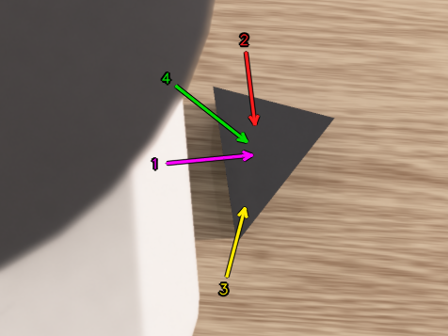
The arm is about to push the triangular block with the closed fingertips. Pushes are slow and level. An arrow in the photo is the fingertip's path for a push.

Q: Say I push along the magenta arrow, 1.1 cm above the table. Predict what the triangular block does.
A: It slides along with almost no turn.
